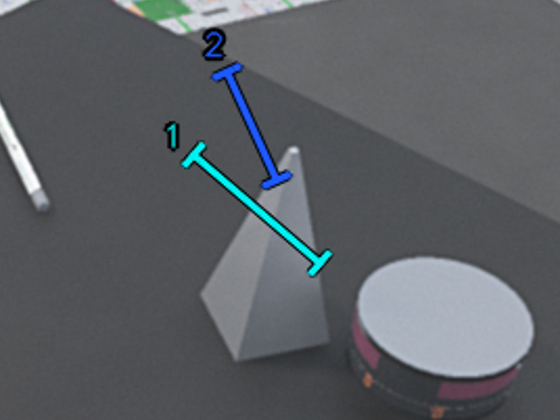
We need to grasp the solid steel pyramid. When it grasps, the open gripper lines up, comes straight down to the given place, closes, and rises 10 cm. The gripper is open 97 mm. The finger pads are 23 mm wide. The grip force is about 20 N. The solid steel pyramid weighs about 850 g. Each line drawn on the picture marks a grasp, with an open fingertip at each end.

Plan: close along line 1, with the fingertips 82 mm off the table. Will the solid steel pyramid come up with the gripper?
No
